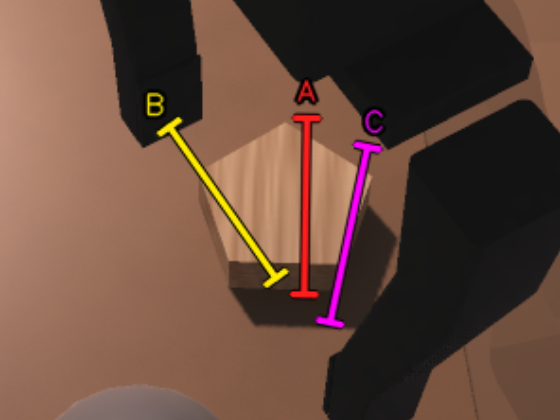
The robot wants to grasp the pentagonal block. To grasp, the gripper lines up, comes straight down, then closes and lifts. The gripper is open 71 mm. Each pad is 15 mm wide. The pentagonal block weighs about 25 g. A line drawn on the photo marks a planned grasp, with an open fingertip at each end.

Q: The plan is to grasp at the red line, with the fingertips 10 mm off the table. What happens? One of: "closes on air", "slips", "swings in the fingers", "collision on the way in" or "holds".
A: holds
